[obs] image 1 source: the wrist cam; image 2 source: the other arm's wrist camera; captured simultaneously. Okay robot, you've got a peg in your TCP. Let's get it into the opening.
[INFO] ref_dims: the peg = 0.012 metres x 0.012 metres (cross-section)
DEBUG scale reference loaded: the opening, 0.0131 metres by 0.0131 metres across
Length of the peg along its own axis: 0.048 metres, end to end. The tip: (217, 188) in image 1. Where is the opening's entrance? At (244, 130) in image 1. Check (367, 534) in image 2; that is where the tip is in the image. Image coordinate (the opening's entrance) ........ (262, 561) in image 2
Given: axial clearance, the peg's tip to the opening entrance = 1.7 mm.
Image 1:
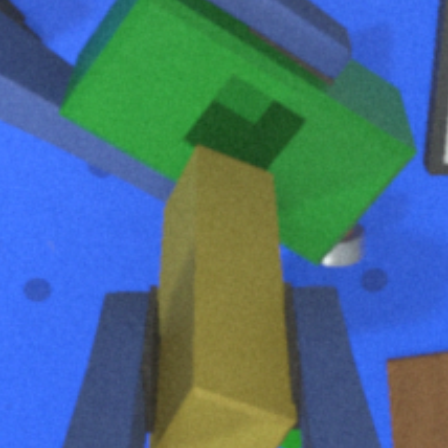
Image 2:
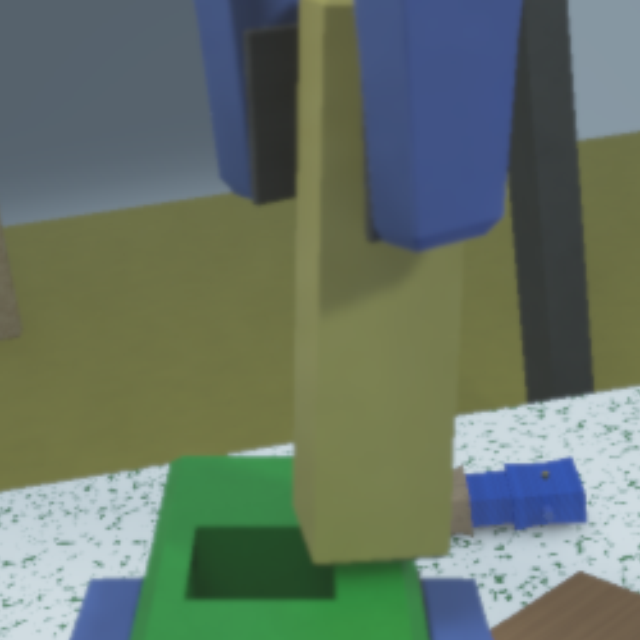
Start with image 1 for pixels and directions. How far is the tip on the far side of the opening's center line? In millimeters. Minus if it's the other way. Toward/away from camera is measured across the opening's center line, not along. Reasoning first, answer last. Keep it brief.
Image 1: tip at (217, 188), opening at (244, 130)
Image 2: tip at (367, 534), opening at (262, 561)
Let g be the gap along the axis, d the offset away from image 1's camera, and s the offset to the right in image 1
s ≈ -3.7 mm
In image 1 it looks 8.6 mm out along the axis: 0.48 g + 0.87 d + 0.02 s = 8.6
In image 2 it looks 2.2 mm out along the axis: 0.87 g + 0.26 d + 0.43 s = 2.2
Solving: g = 1.6 mm, d = 9.1 mm
Final answer: 9.1
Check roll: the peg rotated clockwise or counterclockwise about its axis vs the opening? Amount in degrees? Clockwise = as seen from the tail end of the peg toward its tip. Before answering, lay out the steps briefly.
Across its tip, its midline runs from (184, 176) to (250, 201)
Matched to the opening, that would run from (187, 171) to (248, 205)
So it's rolled about 9° counterclockwise
Final answer: Counterclockwise, 9 degrees
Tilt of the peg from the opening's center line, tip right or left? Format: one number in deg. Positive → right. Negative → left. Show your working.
Tip at (217, 188)
30 mm back along its center line: (219, 328)
If it were straight, that would be at (211, 320)
The difference has a component of 7.9 px right
At about 8.21 px/mm, that's 7.9 / 8.21 = 1.0 mm
Its tail end leans asin(1.0 / 30) = 2° that way, so its tip points left
Final answer: -2
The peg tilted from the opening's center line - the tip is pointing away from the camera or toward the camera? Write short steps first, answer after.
If it were straight, the peg would be seen about 32° from end-on
It's seen about 34° from end-on
Its tail end leans 34 - 32 = 2° away from the camera, so its tip points toward the camera
Final answer: Toward
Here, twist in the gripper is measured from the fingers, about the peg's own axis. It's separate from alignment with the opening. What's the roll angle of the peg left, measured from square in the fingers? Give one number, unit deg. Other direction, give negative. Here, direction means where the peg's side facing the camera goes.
-27
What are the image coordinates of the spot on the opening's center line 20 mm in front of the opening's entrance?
(244, 205)
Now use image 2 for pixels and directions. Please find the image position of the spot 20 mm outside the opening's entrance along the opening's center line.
(260, 354)
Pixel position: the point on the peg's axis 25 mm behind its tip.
(375, 269)
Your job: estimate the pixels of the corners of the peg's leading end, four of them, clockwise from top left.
(300, 512), (411, 506), (440, 558), (319, 566)
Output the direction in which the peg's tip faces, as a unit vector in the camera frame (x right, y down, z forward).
[-0.01, 0.97, 0.26]
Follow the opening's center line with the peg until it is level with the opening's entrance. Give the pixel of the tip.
(367, 551)
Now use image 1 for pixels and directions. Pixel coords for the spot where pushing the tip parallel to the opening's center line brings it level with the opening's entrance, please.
(218, 182)
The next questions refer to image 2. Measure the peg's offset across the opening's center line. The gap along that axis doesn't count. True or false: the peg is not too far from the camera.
False
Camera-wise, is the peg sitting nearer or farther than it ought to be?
farther
